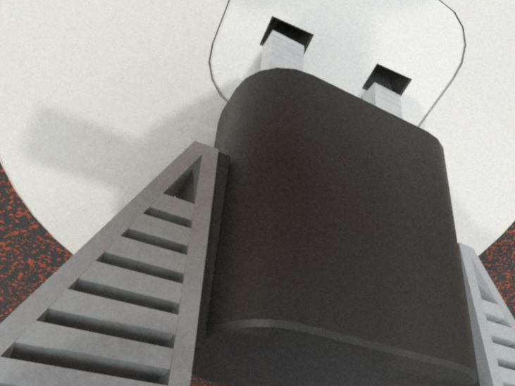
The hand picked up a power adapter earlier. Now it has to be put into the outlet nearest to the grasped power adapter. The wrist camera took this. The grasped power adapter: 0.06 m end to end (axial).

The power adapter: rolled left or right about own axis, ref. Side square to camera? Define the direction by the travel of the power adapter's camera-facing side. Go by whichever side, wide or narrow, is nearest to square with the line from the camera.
Right
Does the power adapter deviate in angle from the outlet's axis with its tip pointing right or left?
Right
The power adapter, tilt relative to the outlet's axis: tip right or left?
Right
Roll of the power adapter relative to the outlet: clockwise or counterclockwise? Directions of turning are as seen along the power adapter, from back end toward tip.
Clockwise
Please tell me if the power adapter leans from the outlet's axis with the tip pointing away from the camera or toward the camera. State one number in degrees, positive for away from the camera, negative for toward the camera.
-9
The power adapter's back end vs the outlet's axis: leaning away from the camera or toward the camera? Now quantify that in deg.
Away, 9°
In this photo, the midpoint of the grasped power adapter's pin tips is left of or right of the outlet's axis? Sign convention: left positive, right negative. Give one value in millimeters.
+1
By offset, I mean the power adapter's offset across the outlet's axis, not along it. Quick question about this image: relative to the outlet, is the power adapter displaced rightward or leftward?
It's displaced leftward.
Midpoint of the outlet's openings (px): (338, 62)
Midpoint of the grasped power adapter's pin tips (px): (334, 70)
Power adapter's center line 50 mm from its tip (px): (334, 309)
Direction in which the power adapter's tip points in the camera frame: [0.00, -0.83, 0.56]
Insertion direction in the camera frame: [-0.10, -0.71, 0.69]
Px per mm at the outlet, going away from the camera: 4.7
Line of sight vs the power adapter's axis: 40°
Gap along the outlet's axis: 2 mm
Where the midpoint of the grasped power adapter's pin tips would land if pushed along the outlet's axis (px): (333, 65)
